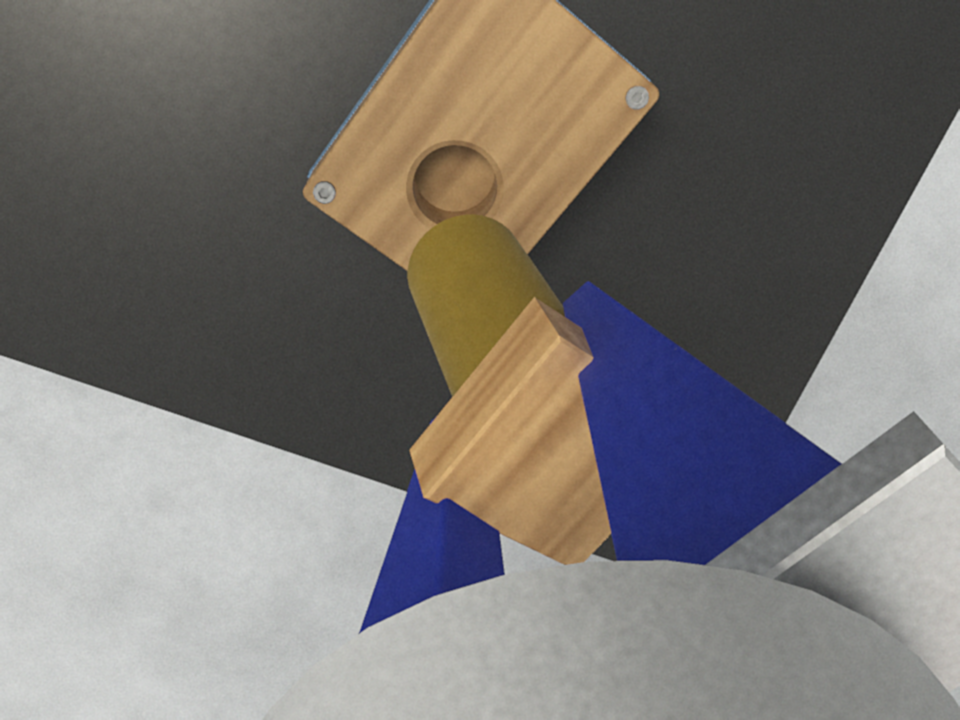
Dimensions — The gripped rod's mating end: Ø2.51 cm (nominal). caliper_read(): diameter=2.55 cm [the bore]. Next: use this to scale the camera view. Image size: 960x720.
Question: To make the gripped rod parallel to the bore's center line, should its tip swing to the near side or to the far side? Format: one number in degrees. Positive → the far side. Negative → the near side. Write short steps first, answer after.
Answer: Tip at (465, 270)
50 mm back along its center line: (531, 393)
If it were straight, that would be at (470, 378)
The difference has a component of 20.7 px to the far side
At about 5.33 px/mm, that's 20.7 / 5.33 = 3.9 mm
Its back end leans asin(3.9 / 50) = 4° that way, so its tip points to the near side
Final answer: +4

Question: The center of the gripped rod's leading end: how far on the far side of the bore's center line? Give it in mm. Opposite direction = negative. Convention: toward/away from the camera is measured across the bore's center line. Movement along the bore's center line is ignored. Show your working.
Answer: Tip at (465, 270), bore at (455, 189)
Gap along the axis ≈ 87.9 mm
Pushed straight in, it lands at (461, 164)
Its miss has a component of 24.7 px to the near side
Scale that way ≈ 3.32 px/mm
Offset = 24.7 / 3.32 = 7.4 mm
Final answer: -7.4

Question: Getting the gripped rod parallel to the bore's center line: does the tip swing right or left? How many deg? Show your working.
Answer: Tip at (465, 270)
50 mm back along its center line: (531, 393)
If it were straight, that would be at (470, 378)
The difference has a component of 60.8 px right
At about 6.02 px/mm, that's 60.8 / 6.02 = 10.1 mm
Its back end leans asin(10.1 / 50) = 12° that way, so its tip points left
Final answer: 12 deg right
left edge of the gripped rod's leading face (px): (407, 277)
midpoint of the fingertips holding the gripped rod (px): (523, 366)
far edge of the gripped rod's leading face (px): (466, 322)
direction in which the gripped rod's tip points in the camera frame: [-0.23, -0.50, 0.84]
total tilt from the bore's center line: 13 deg
